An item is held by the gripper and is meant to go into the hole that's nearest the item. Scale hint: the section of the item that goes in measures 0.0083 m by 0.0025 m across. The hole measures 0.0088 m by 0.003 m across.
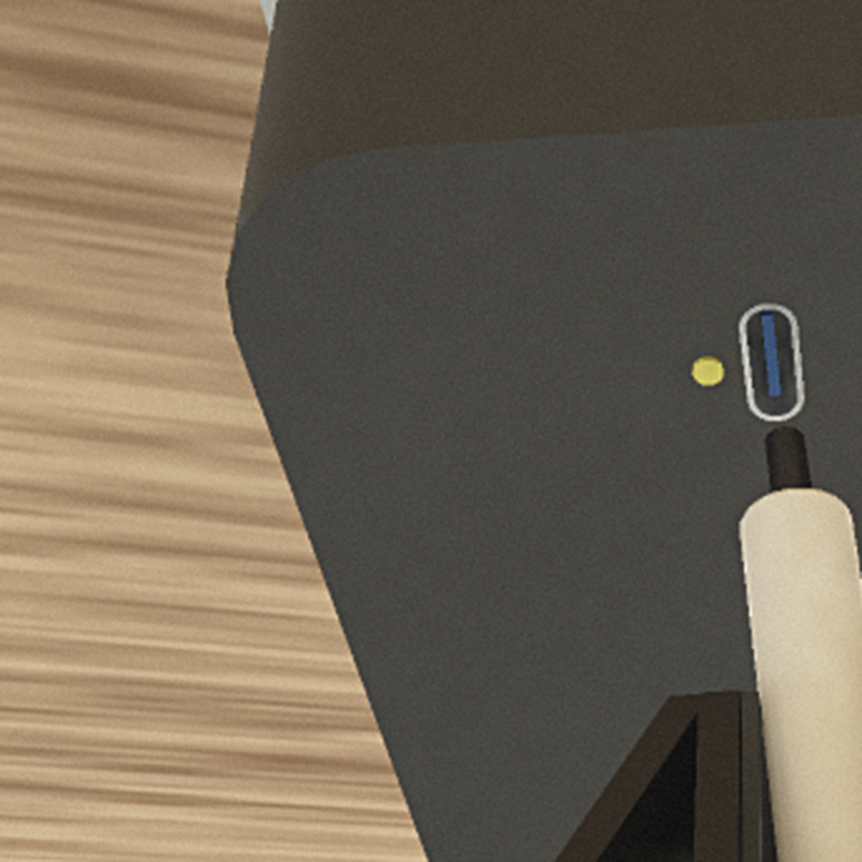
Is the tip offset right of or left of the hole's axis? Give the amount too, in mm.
Right, 0.2 mm
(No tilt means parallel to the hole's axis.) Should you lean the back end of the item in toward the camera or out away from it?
toward
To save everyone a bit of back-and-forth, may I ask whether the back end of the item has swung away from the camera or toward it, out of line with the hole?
Away
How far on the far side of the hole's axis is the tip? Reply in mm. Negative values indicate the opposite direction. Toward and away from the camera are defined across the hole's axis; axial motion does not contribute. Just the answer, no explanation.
0.0
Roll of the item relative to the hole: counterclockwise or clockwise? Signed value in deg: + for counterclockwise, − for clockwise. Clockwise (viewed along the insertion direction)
2
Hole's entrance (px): (772, 363)
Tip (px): (788, 468)
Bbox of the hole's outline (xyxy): [745, 308, 798, 415]
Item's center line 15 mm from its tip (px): (814, 658)
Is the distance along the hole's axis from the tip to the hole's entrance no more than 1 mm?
No
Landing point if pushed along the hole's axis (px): (775, 363)
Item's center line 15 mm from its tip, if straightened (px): (810, 634)
